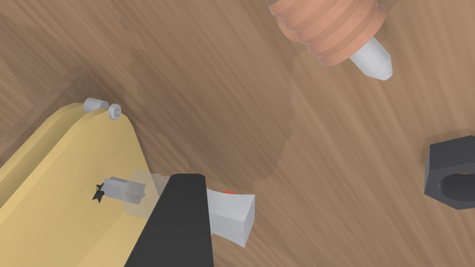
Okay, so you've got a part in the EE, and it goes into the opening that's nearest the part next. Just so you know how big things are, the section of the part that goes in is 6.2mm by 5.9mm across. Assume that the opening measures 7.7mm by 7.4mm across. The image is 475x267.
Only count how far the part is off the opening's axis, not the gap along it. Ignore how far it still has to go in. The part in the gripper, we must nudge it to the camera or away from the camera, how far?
Away from the camera, 4 mm.
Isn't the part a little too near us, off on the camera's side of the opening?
Yes
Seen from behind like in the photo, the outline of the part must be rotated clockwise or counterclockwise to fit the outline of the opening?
counterclockwise
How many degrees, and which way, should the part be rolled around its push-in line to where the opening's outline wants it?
11° counterclockwise.
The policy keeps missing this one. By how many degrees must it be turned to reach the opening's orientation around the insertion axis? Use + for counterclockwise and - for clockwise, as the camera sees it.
11°
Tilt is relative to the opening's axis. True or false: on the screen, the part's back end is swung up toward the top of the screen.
True
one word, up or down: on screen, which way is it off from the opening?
up
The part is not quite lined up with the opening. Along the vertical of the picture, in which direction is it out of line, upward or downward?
Upward
